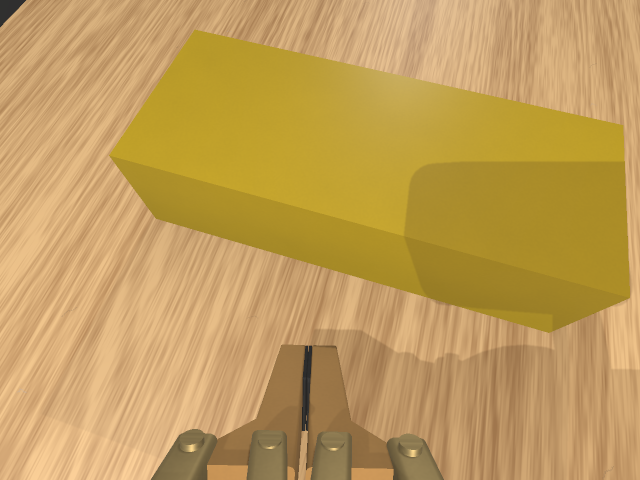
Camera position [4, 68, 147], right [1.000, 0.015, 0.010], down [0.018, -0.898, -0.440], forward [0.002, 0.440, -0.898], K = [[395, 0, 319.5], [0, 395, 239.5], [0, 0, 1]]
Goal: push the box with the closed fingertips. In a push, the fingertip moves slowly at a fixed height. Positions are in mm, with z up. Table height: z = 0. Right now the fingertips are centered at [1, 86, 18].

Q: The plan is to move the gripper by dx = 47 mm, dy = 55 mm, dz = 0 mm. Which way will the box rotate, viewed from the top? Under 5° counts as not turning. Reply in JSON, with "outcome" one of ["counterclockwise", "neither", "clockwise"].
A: {"outcome": "counterclockwise"}

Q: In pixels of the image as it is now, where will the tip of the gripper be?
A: [438, 218]

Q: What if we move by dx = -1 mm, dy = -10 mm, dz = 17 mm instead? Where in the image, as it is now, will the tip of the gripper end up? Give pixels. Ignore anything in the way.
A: [300, 397]

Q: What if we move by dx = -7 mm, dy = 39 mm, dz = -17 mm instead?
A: [294, 270]
